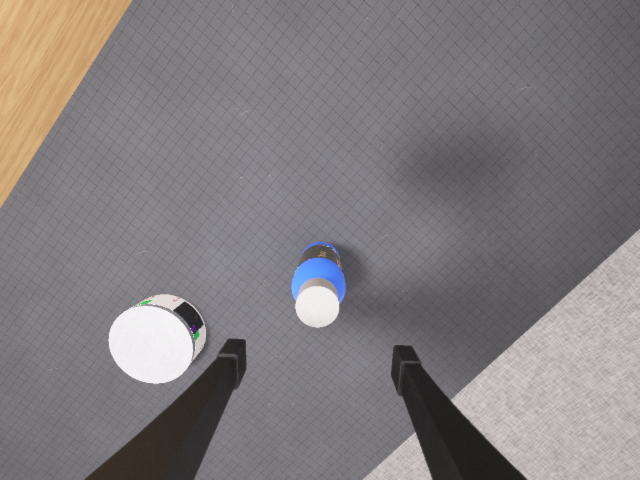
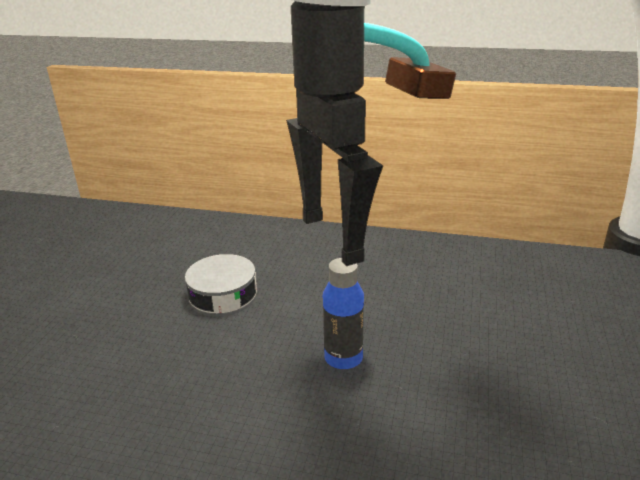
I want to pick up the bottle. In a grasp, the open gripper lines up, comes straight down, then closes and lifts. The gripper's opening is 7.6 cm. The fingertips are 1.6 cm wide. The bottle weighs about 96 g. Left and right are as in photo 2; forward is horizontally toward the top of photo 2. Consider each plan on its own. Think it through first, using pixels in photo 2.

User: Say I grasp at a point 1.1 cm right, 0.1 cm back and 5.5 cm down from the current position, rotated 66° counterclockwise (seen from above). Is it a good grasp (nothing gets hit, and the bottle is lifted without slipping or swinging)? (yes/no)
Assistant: Open fingertips: (305, 289) and (381, 286)
Their height above the table: 9.5 cm
Way in: clear.
The fingers overlap it by 2.2 cm from their tips.
Width at the pads: 2.8 cm
Once gripped, the pads press on it about 25° from head-on.
Weight: about 96 g
Center of mass: (343, 317), 0.7 cm horizontally from the middle of where it's gripped
The pads can hold that.
Answer: yes

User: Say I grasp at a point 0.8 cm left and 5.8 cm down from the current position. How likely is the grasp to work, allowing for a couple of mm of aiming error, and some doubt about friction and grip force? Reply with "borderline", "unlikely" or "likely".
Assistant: Open fingertips: (308, 272) and (341, 311)
Their height above the table: 9.2 cm
Way in: clear.
The fingers overlap it by 2.5 cm from their tips.
They only catch its edge, so the first finger pushes it aside.
Answer: unlikely

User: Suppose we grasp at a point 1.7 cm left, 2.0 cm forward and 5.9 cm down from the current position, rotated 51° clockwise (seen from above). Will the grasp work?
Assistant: Open fingertips: (298, 299) and (331, 261)
Their height above the table: 9.2 cm
Way in: clear.
Between the pads: nothing. They close 0.7 cm to the side of it.
Answer: No.

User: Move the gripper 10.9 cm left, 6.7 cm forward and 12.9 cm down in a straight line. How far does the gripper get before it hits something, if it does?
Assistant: Path of the gripper's tip: (331, 239) to (238, 308)
Height above the table: 15.0 cm to 2.2 cm
After 16.4 cm, a finger hits the can at (227, 283).
Answer: About 16.4 cm

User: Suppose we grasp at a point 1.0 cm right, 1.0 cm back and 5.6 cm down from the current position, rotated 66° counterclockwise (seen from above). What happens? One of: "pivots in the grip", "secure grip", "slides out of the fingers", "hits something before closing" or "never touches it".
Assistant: Open fingertips: (304, 295) and (381, 293)
Their height above the table: 9.4 cm
Way in: clear.
The fingers overlap it by 2.2 cm from their tips.
They meet a corner or a slope.
That's too steep for friction to hold.
Answer: slides out of the fingers

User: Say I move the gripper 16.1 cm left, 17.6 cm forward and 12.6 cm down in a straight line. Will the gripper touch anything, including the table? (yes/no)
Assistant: Path of the gripper's tip: (331, 239) to (209, 257)
Height above the table: 15.0 cm to 2.5 cm
After 24.8 cm, a finger hits the can at (232, 272).
Answer: yes

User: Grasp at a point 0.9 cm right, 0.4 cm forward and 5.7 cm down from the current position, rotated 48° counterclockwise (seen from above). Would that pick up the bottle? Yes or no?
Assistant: Open fingertips: (305, 281) and (378, 292)
Their height above the table: 9.3 cm
Way in: clear.
The fingers overlap it by 2.3 cm from their tips.
Width at the pads: 3.0 cm
Once gripped, the pads press on it about 25° from head-on.
Weight: about 96 g
Center of mass: (343, 317), 0.3 cm horizontally from the middle of where it's gripped
The pads can hold that.
Answer: Yes

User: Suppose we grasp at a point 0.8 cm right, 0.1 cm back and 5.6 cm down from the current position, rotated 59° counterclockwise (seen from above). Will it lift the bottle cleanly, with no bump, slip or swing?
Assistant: Open fingertips: (302, 287) and (379, 290)
Their height above the table: 9.4 cm
Way in: clear.
The fingers overlap it by 2.2 cm from their tips.
Width at the pads: 2.9 cm
Once gripped, the pads press on it about 25° from head-on.
Weight: about 96 g
Center of mass: (343, 317), 0.8 cm horizontally from the middle of where it's gripped
The pads can hold that.
Answer: Yes.
